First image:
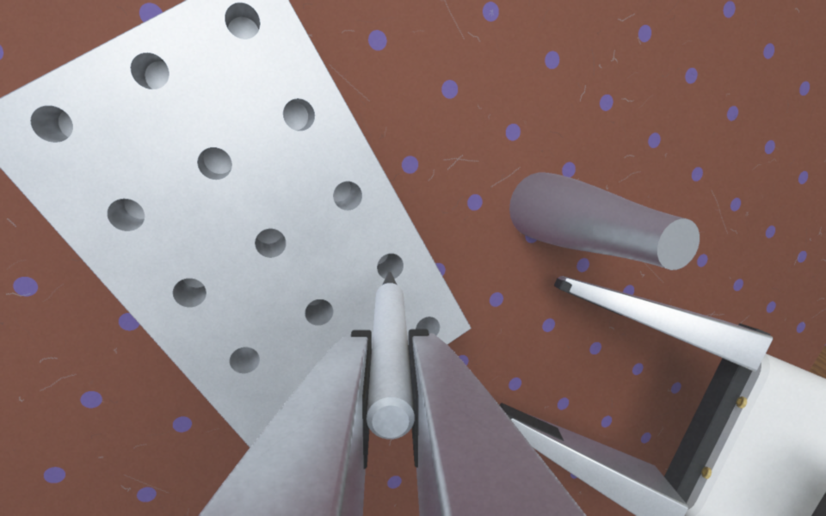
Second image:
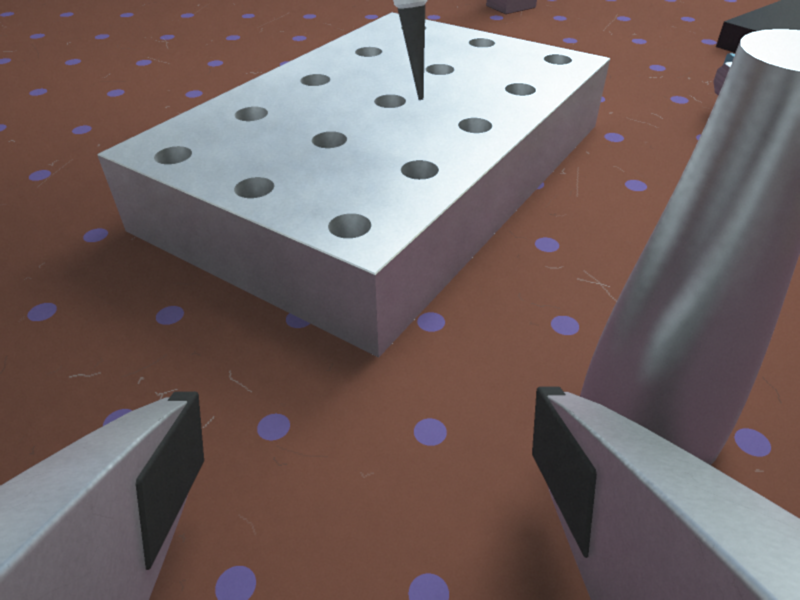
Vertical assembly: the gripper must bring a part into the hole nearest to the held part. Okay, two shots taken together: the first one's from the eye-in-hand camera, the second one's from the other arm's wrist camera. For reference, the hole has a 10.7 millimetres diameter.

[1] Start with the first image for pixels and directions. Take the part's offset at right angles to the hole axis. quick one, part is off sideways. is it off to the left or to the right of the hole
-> to the left
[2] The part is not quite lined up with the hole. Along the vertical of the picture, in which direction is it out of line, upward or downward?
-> Upward
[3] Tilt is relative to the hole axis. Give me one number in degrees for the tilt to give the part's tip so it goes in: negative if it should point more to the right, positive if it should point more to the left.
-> +15°
